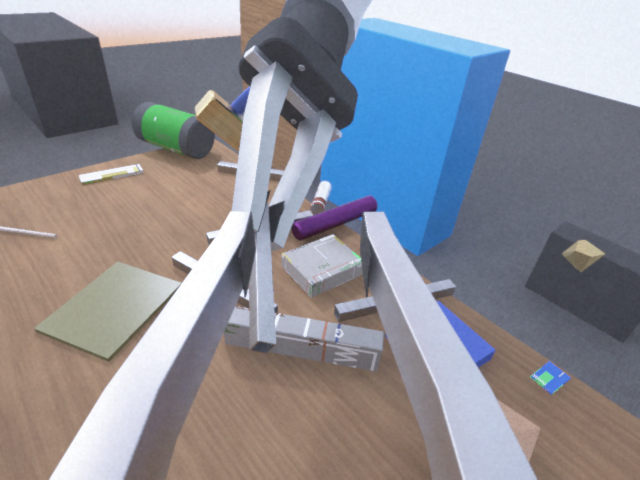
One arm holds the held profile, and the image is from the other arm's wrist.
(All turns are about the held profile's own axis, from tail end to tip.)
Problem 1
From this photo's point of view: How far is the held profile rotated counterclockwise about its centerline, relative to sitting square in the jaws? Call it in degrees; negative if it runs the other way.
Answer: 16.8

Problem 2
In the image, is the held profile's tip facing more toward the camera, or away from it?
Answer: Toward

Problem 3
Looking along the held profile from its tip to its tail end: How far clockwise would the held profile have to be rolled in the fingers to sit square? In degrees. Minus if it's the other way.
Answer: 16.8
